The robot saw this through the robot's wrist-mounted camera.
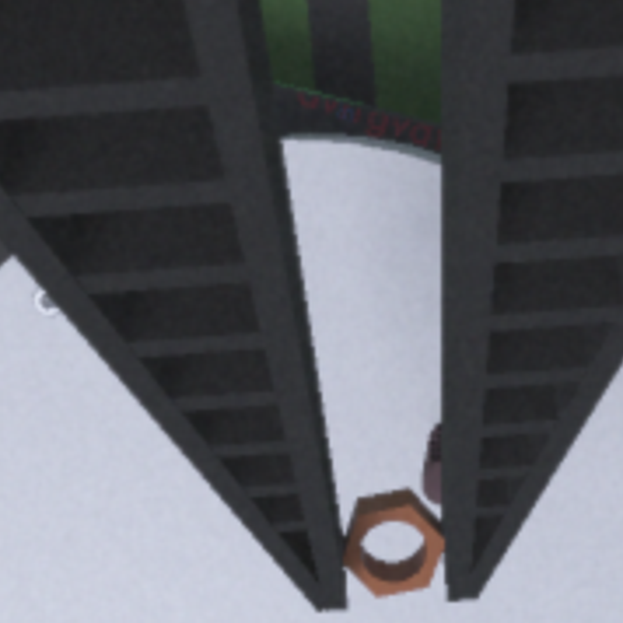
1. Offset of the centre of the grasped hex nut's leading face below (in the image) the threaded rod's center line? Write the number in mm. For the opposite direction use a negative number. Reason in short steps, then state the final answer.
Leading end at (392, 532), threaded rod at (445, 483)
Gap along the axis ≈ 17.8 mm
Pushed straight on, it lands at (401, 490)
Its miss has a component of 7.6 px toward the bottom of the picture
Scale that way ≈ 8.27 px/mm
Offset = 7.6 / 8.27 = 0.9 mm
So: 0.9
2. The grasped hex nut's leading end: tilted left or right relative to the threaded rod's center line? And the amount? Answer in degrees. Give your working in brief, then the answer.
Leading end at (392, 532)
10 mm back along its center line: (395, 572)
If it were straight, that would be at (386, 559)
The difference has a component of 9.2 px right
At about 9.91 px/mm, that's 9.2 / 9.91 = 0.9 mm
Its rear end leans asin(0.9 / 10) = 5° that way, so its leading end points left
So: Left, 5°
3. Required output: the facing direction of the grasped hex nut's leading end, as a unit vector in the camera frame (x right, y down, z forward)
[-0.04, -0.35, 0.93]
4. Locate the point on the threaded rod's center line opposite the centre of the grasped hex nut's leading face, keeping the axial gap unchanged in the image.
(440, 524)
